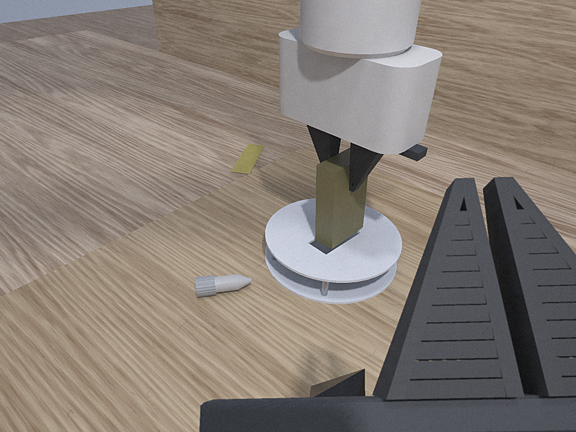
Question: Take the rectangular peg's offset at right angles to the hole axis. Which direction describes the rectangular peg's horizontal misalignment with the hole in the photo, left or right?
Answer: Right
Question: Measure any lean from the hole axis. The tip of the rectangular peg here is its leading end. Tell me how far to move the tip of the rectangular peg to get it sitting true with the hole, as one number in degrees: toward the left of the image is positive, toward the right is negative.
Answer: 4°
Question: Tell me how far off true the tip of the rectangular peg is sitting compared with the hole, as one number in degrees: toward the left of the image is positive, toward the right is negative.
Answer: -4°
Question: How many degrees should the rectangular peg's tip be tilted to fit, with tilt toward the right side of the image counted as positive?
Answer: -4°
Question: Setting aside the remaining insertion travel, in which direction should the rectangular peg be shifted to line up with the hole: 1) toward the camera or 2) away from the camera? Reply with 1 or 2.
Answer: 1
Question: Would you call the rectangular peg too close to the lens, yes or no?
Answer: No
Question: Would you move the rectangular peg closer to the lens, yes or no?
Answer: Yes
